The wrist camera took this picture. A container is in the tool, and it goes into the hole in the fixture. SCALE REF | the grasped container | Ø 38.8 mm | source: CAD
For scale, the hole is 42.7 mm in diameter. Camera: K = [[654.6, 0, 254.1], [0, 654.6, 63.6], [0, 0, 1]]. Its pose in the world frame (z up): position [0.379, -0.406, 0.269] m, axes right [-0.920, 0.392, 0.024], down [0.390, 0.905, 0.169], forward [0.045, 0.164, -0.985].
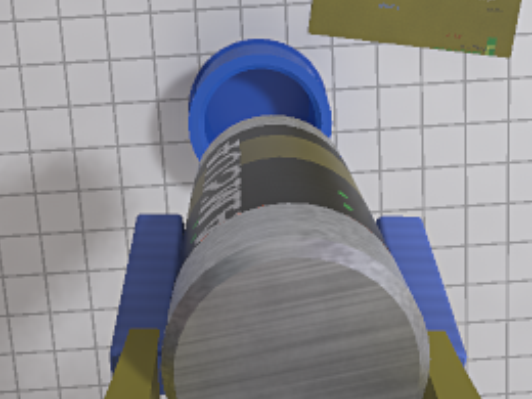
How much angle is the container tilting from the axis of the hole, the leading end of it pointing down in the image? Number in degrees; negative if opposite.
0.1

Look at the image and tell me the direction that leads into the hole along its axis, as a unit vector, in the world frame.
[0.00, 0.00, -1.00]

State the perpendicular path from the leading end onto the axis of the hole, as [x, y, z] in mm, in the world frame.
[2.4, 5.4, 0.0]

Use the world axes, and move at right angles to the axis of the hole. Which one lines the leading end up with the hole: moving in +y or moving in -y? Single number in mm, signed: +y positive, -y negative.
5

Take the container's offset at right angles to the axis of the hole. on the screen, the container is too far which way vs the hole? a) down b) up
b

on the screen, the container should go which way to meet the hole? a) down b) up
a

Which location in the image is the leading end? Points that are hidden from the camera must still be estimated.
(271, 188)

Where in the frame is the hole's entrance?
(260, 125)

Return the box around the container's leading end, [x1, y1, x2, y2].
[202, 121, 340, 252]

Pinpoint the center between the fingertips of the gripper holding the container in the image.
(279, 234)

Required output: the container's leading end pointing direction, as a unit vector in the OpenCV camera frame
[-0.02, -0.17, 0.99]

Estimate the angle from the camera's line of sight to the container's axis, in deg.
20.6°

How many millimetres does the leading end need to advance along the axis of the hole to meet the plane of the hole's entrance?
Can't tell exactly at this size: probably 79 to 105 mm. A closer look would settle it.

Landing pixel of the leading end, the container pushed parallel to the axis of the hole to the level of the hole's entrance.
(260, 109)
